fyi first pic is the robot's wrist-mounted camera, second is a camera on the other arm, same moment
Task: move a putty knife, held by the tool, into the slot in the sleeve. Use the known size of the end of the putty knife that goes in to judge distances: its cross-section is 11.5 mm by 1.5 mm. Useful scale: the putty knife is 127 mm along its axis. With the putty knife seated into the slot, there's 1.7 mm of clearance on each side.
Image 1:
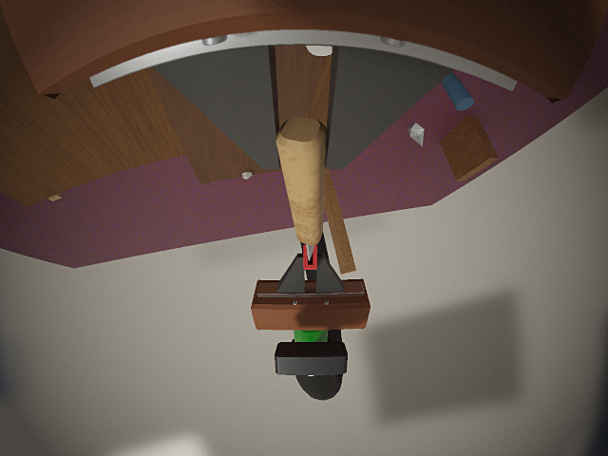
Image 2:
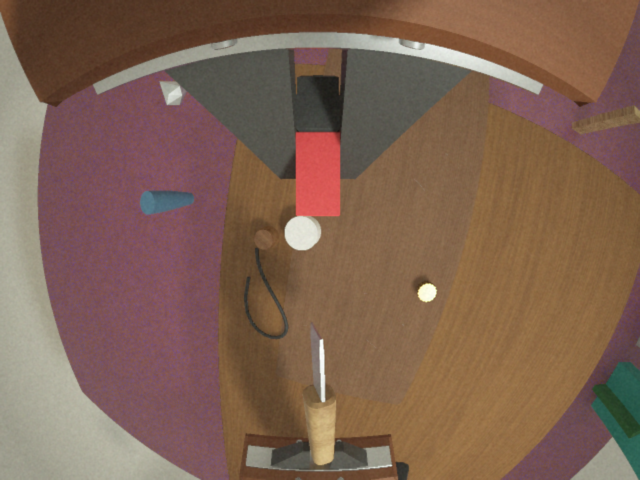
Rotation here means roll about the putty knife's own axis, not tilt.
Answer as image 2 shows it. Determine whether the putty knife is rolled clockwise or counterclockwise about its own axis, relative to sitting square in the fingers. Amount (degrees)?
counterclockwise, 19°
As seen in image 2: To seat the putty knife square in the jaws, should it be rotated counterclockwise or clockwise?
clockwise
